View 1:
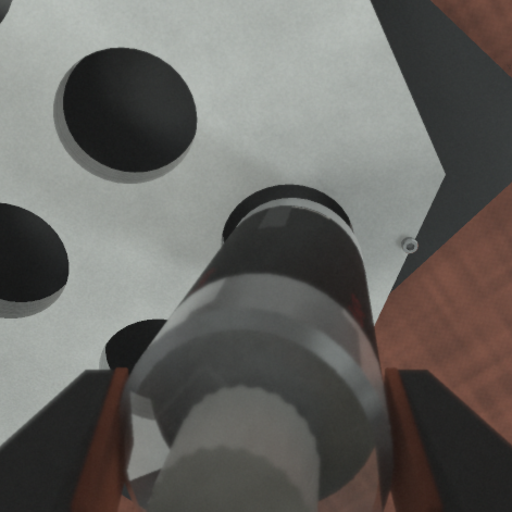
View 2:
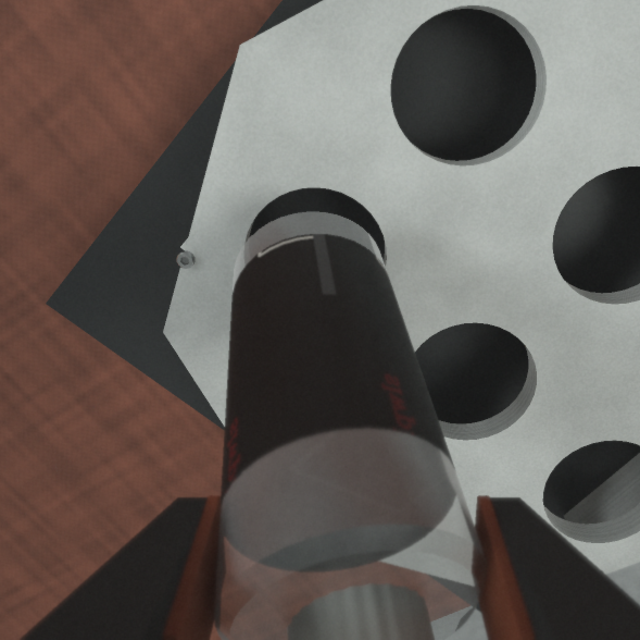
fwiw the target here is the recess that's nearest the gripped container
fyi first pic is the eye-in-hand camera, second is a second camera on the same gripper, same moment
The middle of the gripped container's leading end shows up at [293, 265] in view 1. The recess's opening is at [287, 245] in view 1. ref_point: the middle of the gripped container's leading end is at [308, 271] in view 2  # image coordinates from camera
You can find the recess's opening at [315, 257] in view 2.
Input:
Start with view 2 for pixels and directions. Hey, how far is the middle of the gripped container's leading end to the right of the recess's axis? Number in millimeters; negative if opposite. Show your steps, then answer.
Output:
Leading end at [308, 271], recess at [315, 257]
Gap along the axis ≈ 10.1 mm
Pushed straight in, it lands at [311, 258]
Its miss has a component of 3.7 px left
Scale that way ≈ 3.67 px/mm
Offset = 3.7 / 3.67 = 1.0 mm
=> -1.0
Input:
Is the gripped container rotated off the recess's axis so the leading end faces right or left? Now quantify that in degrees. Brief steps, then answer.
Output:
Leading end at [308, 271]
50 mm back along its center line: [332, 439]
If it were straight, that would be at [287, 380]
The difference has a component of 56.1 px right
At about 5.82 px/mm, that's 56.1 / 5.82 = 9.6 mm
Its tail end leans asin(9.6 / 50) = 11° that way, so its leading end points left
=> 11 degrees left
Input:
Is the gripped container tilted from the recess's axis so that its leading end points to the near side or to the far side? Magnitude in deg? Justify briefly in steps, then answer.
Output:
Leading end at [308, 271]
50 mm back along its center line: [332, 439]
If it were straight, that would be at [287, 380]
The difference has a component of 58.6 px to the far side
At about 5.05 px/mm, that's 58.6 / 5.05 = 11.6 mm
Its tail end leans asin(11.6 / 50) = 13° that way, so its leading end points to the near side
=> 13 degrees to the near side
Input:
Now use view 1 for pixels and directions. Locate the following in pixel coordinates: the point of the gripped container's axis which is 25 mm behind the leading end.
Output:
[285, 300]
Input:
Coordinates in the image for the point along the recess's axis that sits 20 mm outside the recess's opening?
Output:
[292, 288]
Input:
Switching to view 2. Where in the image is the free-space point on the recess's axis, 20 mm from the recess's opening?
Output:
[310, 286]
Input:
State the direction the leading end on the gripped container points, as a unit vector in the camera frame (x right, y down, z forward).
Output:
[-0.15, -0.52, 0.84]
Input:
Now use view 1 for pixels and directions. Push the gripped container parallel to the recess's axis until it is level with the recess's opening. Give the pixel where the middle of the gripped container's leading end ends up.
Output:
[291, 245]
